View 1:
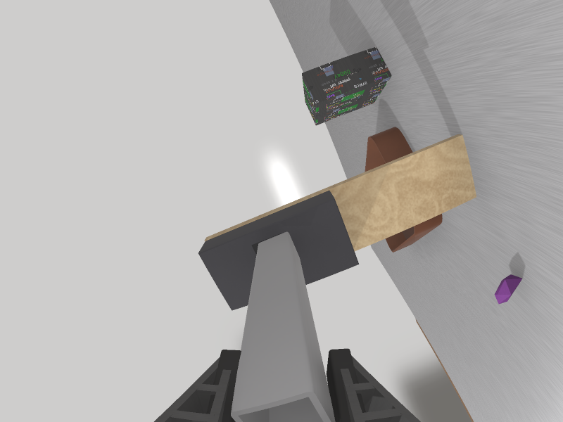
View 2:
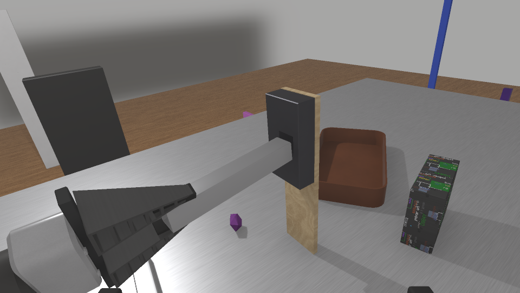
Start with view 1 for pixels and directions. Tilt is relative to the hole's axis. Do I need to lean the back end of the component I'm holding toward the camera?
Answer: No.

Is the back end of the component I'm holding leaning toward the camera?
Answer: Yes.

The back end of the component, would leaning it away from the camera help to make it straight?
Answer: Yes

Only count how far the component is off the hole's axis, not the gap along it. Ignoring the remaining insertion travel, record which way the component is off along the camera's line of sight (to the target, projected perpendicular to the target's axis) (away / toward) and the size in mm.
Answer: Toward, 2.8 mm

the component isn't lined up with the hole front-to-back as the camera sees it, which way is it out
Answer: forward, toward the camera

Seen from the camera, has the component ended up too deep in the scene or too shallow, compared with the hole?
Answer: Too shallow

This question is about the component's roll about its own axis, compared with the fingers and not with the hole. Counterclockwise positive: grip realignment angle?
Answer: -22°

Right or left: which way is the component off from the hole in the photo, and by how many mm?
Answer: Right, 3.4 mm

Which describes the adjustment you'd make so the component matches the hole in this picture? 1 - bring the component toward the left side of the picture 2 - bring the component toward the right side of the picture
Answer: 1

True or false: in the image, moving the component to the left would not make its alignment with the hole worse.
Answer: True
